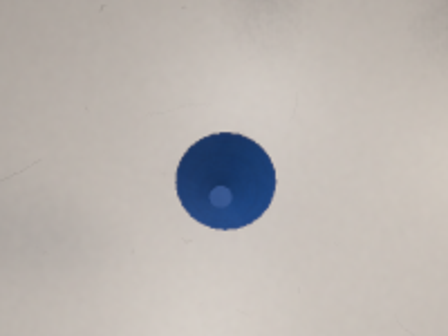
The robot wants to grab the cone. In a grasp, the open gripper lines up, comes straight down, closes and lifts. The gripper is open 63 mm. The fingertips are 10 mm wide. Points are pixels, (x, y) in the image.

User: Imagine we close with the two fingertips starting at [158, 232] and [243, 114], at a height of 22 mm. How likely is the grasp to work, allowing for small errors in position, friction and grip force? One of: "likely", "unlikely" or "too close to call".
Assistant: unlikely
